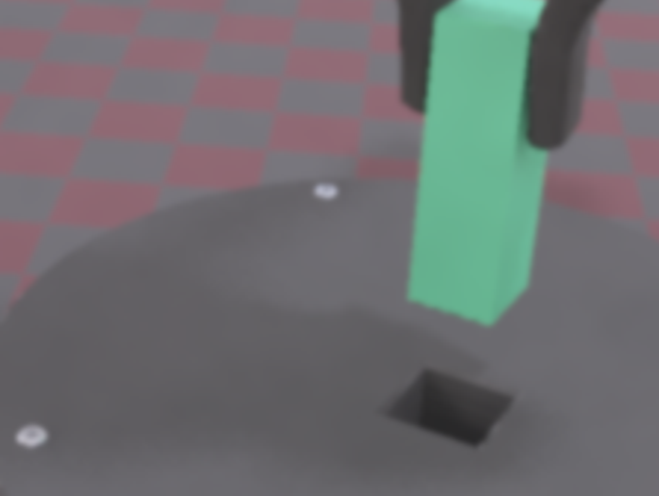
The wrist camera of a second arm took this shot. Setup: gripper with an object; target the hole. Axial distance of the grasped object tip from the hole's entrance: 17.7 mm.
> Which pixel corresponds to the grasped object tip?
(467, 294)
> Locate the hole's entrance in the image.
(450, 402)
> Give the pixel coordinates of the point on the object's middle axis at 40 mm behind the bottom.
(496, 61)
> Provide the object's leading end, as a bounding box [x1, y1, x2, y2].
[412, 266, 522, 325]
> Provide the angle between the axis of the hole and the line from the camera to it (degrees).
55°
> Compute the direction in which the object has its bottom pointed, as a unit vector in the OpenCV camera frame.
[-0.04, 0.84, 0.53]
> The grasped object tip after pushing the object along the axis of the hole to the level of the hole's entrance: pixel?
(457, 385)
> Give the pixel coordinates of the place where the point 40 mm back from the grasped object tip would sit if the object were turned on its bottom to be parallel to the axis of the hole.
(495, 61)
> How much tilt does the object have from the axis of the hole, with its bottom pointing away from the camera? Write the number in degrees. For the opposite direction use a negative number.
0
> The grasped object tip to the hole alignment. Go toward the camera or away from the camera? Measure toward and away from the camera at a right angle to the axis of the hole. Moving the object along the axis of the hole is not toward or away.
Toward
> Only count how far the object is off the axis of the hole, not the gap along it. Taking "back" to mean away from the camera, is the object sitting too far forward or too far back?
too far back
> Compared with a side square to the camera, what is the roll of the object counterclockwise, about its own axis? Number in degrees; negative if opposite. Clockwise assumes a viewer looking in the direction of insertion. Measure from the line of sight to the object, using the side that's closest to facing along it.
-21
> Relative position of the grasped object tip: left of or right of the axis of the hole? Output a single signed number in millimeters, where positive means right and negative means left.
0.7
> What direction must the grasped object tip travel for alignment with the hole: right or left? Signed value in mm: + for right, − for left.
-0.7
